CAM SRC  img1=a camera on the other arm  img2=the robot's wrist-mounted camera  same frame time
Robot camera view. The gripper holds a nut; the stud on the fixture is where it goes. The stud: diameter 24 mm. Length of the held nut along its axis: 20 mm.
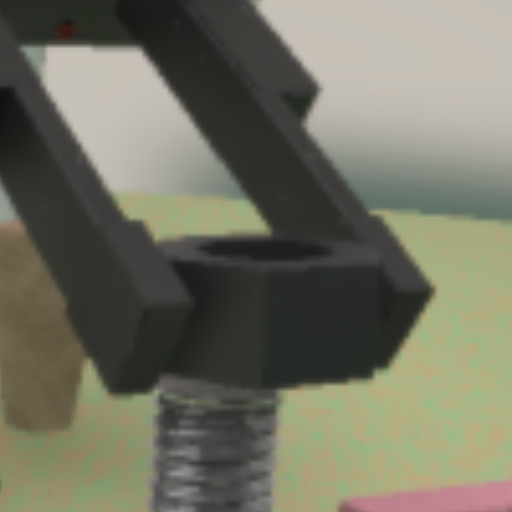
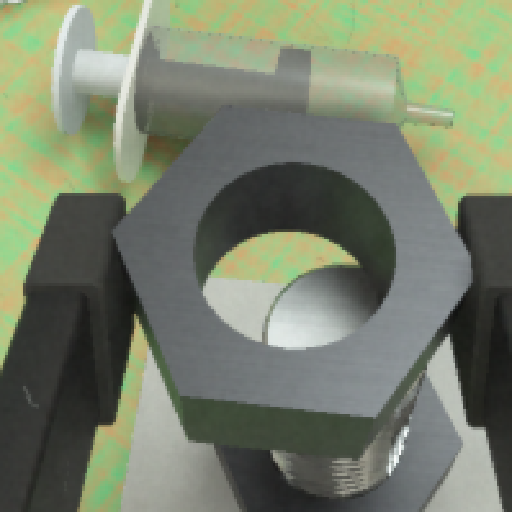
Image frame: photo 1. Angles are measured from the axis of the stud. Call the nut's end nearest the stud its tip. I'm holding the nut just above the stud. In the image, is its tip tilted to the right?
Yes

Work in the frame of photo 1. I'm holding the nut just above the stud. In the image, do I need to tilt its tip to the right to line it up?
No

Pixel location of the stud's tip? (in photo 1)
[218, 383]

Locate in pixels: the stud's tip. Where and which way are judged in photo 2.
[346, 336]

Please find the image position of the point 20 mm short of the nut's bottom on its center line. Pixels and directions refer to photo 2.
[294, 253]

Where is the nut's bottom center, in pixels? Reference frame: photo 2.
[289, 312]

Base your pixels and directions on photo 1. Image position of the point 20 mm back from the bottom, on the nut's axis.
[266, 251]

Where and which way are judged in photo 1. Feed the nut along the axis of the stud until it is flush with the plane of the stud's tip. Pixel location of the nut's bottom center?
[261, 382]

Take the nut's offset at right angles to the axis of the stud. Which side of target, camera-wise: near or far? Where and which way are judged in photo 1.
Far.

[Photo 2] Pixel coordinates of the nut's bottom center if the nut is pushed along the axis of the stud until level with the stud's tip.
[289, 322]

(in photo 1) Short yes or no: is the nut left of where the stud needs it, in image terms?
No

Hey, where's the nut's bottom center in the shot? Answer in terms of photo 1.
[263, 362]

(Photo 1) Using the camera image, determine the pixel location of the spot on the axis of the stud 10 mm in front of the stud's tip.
[222, 328]

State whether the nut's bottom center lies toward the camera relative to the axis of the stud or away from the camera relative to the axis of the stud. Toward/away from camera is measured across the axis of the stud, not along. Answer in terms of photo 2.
away
